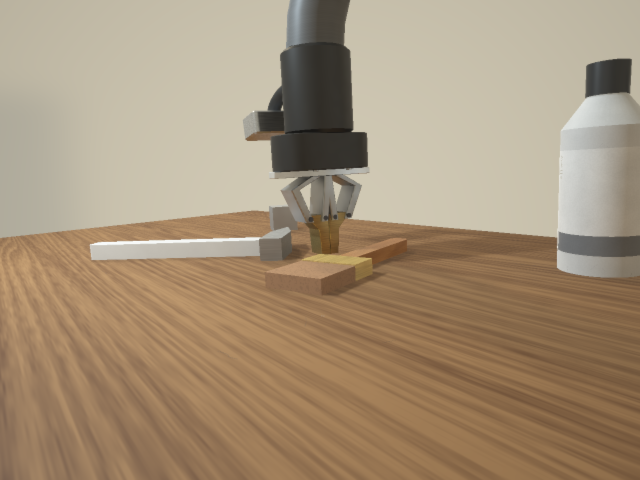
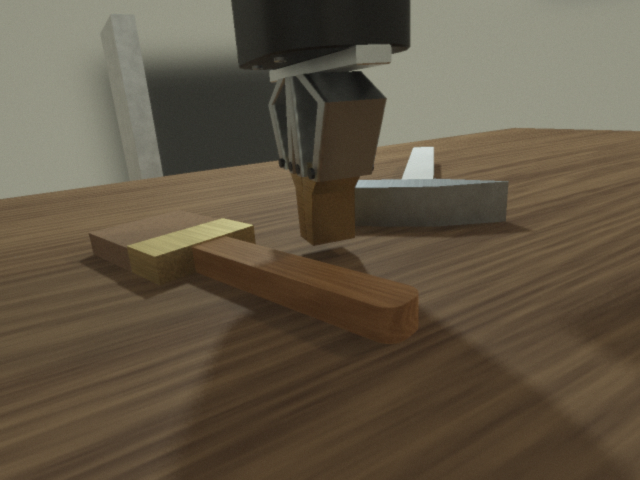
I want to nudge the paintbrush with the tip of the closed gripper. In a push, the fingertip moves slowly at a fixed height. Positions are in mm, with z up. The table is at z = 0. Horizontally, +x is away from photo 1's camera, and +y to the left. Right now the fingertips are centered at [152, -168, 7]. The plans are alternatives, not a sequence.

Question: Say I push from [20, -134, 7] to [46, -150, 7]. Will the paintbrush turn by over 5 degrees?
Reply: No.

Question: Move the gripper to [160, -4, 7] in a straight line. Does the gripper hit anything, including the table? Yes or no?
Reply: Yes

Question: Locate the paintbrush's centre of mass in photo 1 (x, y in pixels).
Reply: [343, 264]
